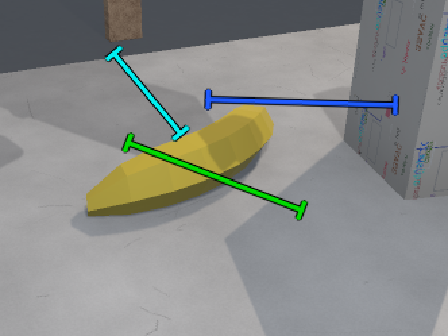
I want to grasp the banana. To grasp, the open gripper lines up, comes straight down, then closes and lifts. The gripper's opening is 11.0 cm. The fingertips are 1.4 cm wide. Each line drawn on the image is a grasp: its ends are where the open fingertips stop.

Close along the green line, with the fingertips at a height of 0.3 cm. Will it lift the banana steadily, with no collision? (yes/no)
yes
